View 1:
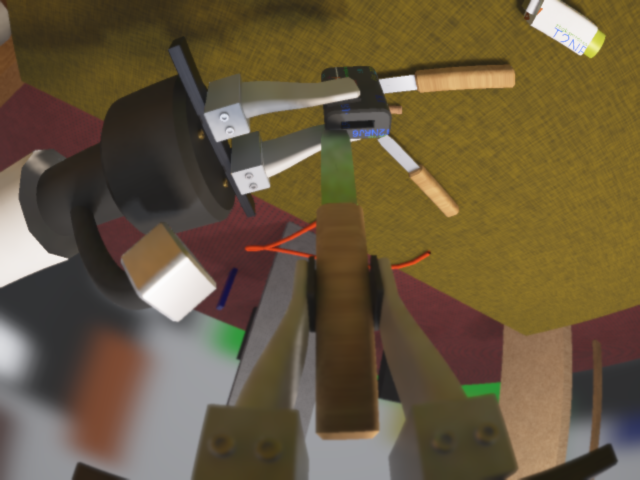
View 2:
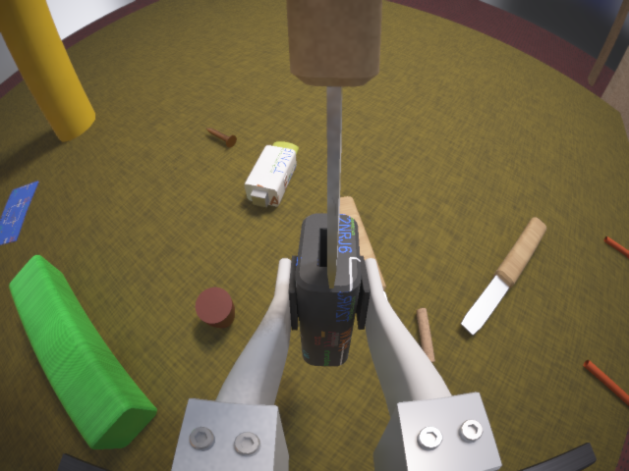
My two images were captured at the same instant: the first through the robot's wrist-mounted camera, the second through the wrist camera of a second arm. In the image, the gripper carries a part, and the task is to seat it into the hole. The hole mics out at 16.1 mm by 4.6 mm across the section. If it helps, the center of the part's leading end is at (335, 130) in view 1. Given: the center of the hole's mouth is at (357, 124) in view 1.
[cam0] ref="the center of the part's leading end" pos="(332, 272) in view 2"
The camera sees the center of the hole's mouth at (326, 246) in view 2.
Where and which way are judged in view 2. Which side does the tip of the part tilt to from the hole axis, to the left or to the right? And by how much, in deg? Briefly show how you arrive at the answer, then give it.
Tip at (332, 272)
50 mm back along its center line: (335, 81)
If it were straight, that would be at (339, 79)
The difference has a component of 4.5 px to the left
At about 5.77 px/mm, that's 4.5 / 5.77 = 0.8 mm
Its back end leans asin(0.8 / 50) = 1° that way, so its tip points to the right
So: 1 degree right

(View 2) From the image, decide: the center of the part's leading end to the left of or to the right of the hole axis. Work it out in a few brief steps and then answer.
Tip at (332, 272), hole at (326, 246)
Gap along the axis ≈ 1.3 mm
Pushed straight in, it lands at (332, 275)
Its miss has a component of 7.1 px to the right
Scale that way ≈ 3.53 px/mm
Offset = 7.1 / 3.53 = 2.0 mm
So: Right

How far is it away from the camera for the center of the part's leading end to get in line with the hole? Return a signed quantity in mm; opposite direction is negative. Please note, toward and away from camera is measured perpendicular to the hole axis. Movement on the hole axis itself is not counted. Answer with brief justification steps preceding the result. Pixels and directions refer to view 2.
View 2: tip at (332, 272), hole at (326, 246)
View 1: tip at (335, 130), hole at (357, 124)
Let g be the gap along the axis, d the offset away from view 2's camera, and s the offset to the right in view 2
s ≈ 2.0 mm
In view 2 it looks -6.9 mm out along the axis: 0.72 g + 0.69 d - 0.01 s = -6.9
In view 1 it looks -11.4 mm across the axis (right is positive): 0.99 d - 0.16 s = -11.4
Solving: g = 1.2 mm, d = -11.2 mm
So: 11.2

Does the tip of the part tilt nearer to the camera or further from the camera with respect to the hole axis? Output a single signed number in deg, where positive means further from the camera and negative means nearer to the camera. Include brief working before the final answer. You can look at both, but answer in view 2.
Tip at (332, 272)
50 mm back along its center line: (335, 81)
If it were straight, that would be at (339, 79)
The difference has a component of 1.9 px nearer to the camera
At about 1.34 px/mm, that's 1.9 / 1.34 = 1.4 mm
Its back end leans asin(1.4 / 50) = 2° that way, so its tip points further from the camera
So: 2

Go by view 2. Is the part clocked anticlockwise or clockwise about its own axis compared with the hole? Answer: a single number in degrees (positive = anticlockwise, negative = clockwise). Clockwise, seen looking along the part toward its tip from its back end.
-2
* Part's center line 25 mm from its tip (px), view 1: (337, 164)
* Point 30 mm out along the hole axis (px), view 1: (365, 166)
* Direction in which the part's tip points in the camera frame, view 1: [0.00, -0.83, 0.56]
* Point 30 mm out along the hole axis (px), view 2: (328, 155)
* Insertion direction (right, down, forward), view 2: [0.01, 0.74, 0.67]
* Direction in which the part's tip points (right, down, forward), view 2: [0.03, 0.72, 0.69]
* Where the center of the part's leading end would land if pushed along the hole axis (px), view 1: (334, 129)
